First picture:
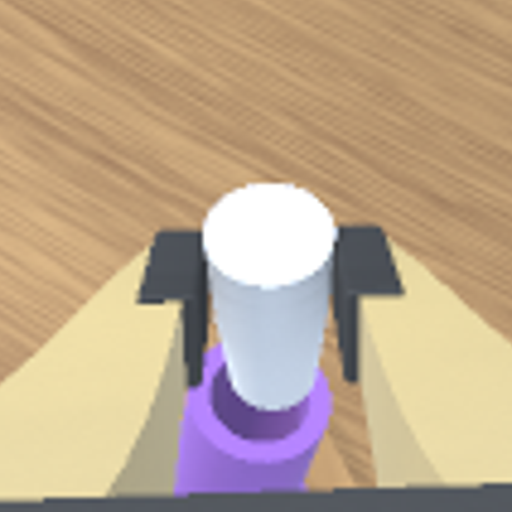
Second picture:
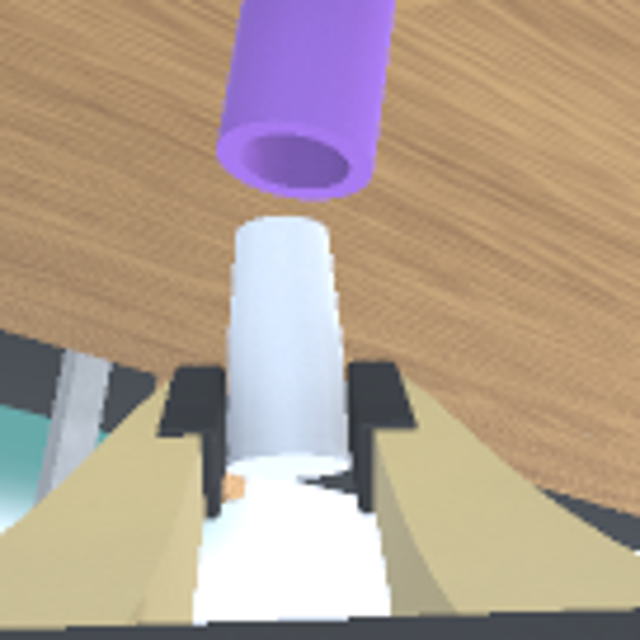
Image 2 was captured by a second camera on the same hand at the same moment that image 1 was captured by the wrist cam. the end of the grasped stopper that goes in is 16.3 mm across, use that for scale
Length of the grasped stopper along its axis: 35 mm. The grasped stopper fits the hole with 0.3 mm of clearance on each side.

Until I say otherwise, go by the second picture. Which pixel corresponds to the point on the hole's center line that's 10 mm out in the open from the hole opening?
(285, 222)
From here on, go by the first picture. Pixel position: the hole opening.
(260, 396)
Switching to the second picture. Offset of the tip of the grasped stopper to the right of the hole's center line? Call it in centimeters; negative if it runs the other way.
-0.03
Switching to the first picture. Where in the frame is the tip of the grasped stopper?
(273, 372)
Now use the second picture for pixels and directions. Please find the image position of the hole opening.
(294, 162)
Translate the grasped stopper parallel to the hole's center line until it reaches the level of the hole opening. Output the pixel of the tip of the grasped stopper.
(294, 152)
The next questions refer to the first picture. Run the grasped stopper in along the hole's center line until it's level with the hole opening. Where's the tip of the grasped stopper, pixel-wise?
(260, 413)
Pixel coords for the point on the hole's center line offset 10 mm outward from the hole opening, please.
(269, 366)
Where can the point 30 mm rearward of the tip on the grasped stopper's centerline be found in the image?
(269, 255)
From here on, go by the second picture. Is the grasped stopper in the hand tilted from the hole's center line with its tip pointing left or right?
left
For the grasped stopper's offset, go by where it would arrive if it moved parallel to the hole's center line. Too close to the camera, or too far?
Too close.
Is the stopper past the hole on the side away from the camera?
No
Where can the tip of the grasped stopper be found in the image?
(282, 234)
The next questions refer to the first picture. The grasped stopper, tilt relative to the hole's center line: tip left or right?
right
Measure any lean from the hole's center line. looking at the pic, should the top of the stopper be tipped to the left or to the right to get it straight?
right
